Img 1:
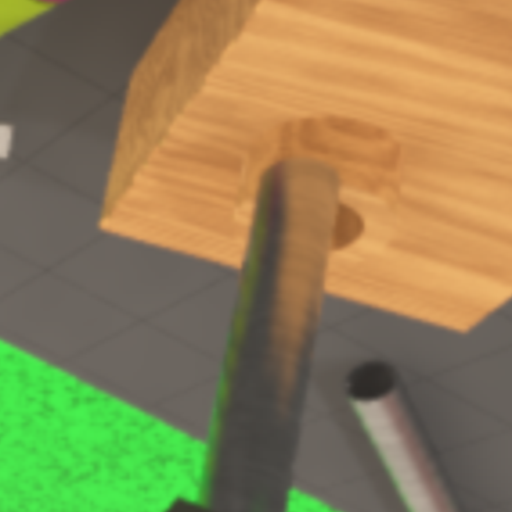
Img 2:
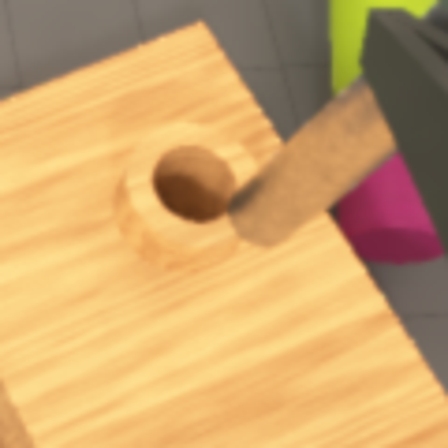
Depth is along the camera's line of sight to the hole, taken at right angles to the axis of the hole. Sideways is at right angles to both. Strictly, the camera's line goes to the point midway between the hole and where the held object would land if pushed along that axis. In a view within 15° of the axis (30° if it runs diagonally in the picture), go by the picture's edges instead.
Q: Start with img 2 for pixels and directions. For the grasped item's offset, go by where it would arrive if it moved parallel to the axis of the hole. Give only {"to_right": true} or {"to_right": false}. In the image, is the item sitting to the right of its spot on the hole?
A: {"to_right": true}

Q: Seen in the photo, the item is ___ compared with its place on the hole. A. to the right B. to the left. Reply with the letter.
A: A

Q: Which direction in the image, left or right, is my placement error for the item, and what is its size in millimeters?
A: Right, 9.0 mm

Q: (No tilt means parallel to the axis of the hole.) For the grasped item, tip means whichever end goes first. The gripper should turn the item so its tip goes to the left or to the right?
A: So the tip goes to the right.

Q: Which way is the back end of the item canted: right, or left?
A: It's canted right.

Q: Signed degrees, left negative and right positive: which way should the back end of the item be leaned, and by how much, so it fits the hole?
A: -5°

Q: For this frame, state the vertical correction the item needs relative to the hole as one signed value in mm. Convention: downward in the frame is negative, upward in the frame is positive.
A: +5.6 mm

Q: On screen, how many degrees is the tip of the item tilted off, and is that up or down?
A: 4°, up

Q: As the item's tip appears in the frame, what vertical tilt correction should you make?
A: Tip tilted down

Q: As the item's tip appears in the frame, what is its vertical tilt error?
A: Tip tilted up
